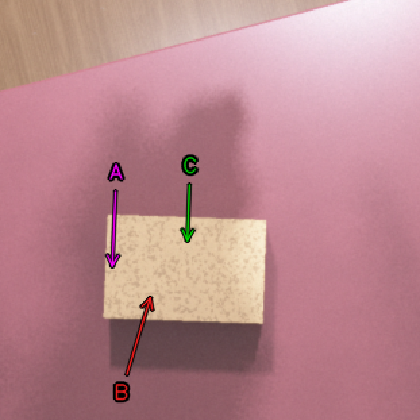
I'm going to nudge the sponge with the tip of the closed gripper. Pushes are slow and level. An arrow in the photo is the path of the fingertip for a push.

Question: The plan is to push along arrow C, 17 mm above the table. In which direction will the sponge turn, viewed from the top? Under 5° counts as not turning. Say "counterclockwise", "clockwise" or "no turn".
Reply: no turn
